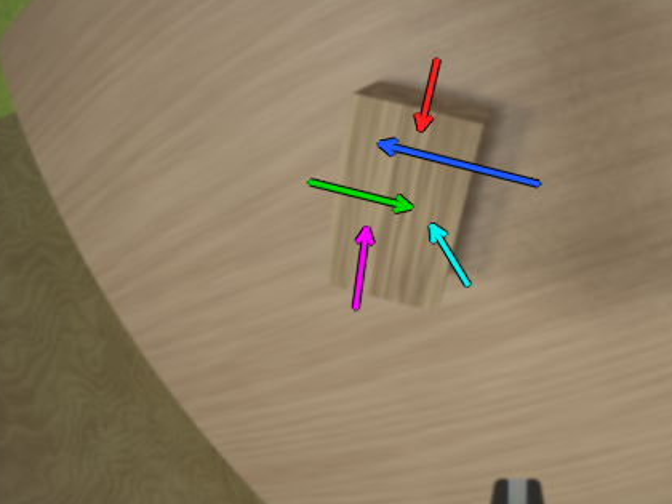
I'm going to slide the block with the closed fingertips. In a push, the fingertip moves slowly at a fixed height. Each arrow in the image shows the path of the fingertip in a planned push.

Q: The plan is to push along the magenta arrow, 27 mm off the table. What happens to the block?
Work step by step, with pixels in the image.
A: The push goes from [355, 307] to [366, 229].
In the image, it goes mostly up.
The center of mass is at [405, 194].
The push's line passes left of the center of mass.
Pushing up, left of the center of mass, turns it clockwise.
Answer: It slides, and turns clockwise by about 10° (seen from above).
